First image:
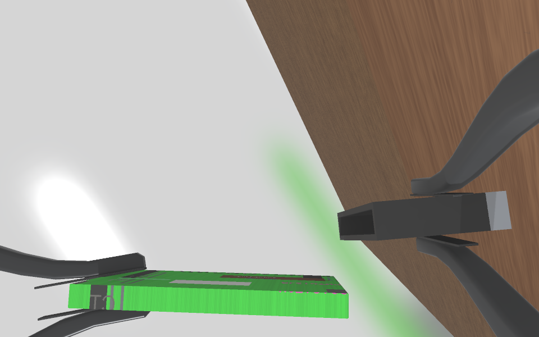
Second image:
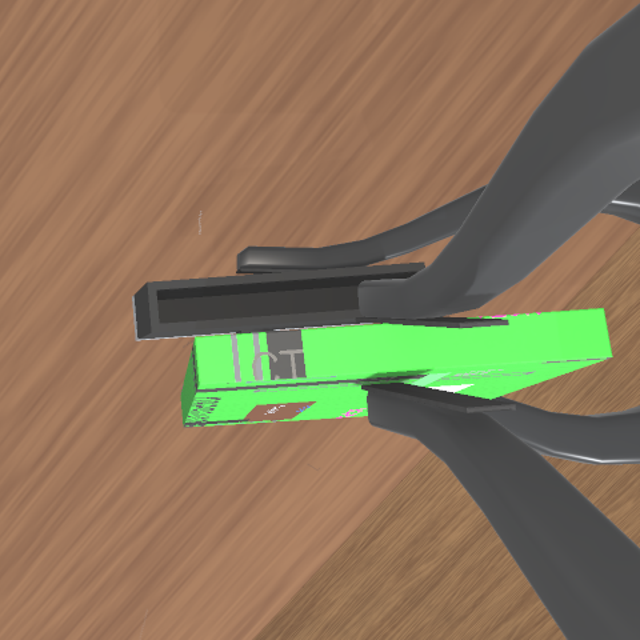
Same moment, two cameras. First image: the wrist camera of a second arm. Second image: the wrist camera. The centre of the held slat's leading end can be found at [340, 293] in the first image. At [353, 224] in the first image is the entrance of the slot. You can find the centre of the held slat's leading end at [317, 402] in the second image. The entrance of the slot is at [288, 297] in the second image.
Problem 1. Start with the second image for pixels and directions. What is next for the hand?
Swing the held slat's back end 6° right and 6° down in the image, pivoting on its leading end. Shift the held slat 4 mm left and 22 mm up in the image. Then push it straight in.

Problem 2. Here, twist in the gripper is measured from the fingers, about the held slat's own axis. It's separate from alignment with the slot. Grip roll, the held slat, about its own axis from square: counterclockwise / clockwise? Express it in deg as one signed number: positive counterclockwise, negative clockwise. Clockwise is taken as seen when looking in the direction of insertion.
0
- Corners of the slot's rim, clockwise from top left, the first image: [338, 217], [371, 208], [374, 234], [340, 235]
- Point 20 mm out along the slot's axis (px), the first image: [294, 229]
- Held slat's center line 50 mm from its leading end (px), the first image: [188, 288]
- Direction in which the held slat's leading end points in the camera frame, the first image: [1.00, 0.02, -0.06]
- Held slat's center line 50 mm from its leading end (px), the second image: [362, 371]
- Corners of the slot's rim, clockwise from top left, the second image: [156, 289], [416, 271], [420, 304], [159, 323]
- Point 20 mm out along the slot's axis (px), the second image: [310, 288]
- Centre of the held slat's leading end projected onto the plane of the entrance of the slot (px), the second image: [308, 402]
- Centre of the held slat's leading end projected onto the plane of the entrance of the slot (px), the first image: [362, 291]
